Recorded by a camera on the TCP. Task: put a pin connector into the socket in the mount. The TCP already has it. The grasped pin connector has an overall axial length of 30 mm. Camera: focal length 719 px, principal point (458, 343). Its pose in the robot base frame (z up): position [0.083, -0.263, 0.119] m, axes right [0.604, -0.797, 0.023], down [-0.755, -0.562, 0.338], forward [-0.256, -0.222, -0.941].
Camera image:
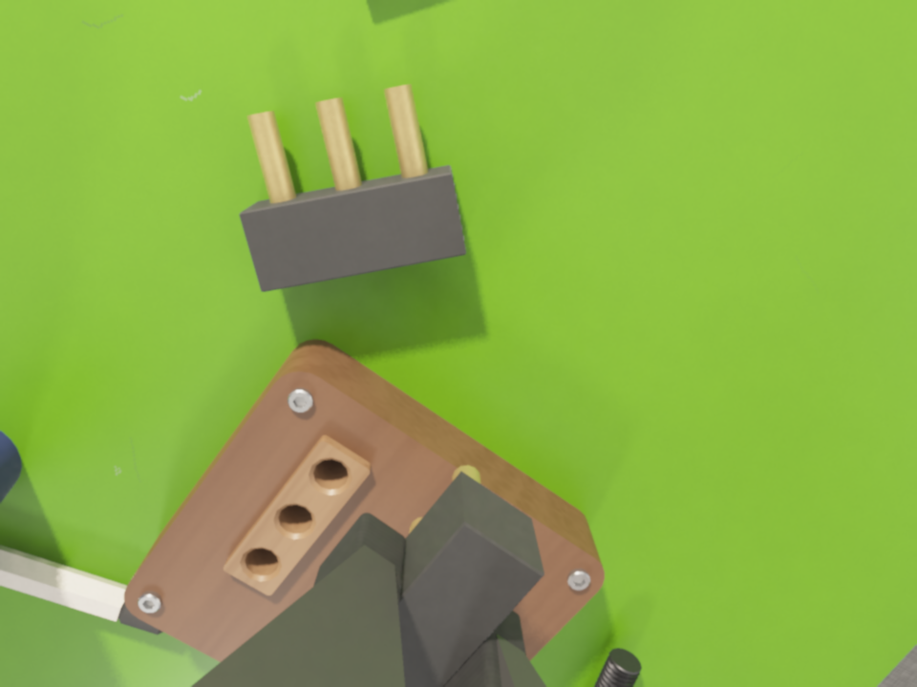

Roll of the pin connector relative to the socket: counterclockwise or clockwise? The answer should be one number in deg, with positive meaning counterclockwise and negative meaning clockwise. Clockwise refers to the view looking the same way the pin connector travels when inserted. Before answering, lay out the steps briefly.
Across its leading end, its midline runs from (413, 522) to (433, 535)
Matched to the socket, that would run from (413, 522) to (433, 535)
So it's rolled about 0°
Answer: 0
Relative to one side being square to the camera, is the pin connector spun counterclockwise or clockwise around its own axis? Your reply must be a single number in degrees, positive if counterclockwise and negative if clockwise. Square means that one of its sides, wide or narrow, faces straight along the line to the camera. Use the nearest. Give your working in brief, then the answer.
Across its leading end, its midline runs from (413, 522) to (433, 535)
Square to the camera, that would run from (411, 528) to (436, 529)
So it's rolled about 34° clockwise
Answer: -34
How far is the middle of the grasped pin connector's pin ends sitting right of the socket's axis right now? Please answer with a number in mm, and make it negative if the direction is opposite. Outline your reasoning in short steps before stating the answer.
Leading end at (423, 529), socket at (294, 521)
Gap along the axis ≈ 12.0 mm
Pushed straight in, it lands at (425, 491)
Its miss has a component of 122.4 px right
Scale that way ≈ 5.35 px/mm
Offset = 122.4 / 5.35 = 22.9 mm
Answer: 22.9
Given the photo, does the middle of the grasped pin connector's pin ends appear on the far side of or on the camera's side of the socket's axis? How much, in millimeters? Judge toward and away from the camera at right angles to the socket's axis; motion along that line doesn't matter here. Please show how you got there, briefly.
Leading end at (423, 529), socket at (294, 521)
Gap along the axis ≈ 12.0 mm
Pushed straight in, it lands at (425, 491)
Its miss has a component of 50.9 px towards the camera
Scale that way ≈ 4.59 px/mm
Offset = 50.9 / 4.59 = 11.1 mm
Answer: 11.1 mm to the camera's side
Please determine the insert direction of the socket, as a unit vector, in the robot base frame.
[0.00, 0.00, -1.00]
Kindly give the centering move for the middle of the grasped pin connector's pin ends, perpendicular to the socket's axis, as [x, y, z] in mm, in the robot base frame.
[-19.8, 16.0, 0.0]
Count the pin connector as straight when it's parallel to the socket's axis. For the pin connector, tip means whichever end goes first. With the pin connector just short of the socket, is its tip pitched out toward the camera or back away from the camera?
Back away from the camera
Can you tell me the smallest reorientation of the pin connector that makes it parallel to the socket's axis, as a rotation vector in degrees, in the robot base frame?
[2, -2, 0]
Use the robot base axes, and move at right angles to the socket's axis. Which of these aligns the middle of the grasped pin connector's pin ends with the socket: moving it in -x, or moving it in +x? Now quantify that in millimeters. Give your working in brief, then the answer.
Move right ≈ -22.9 mm, along [0.43, -0.90, 0.00]
Move away from the camera ≈ 11.1 mm, along [-0.90, -0.43, 0.00]
x: -22.9 × 0.43 + 11.1 × -0.9 = -19.8 mm
Answer: 19.8 mm -x
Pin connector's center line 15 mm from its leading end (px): (421, 582)
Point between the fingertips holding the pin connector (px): (420, 592)
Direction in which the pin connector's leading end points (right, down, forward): [-0.02, -0.29, 0.96]
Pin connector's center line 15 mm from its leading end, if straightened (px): (421, 586)
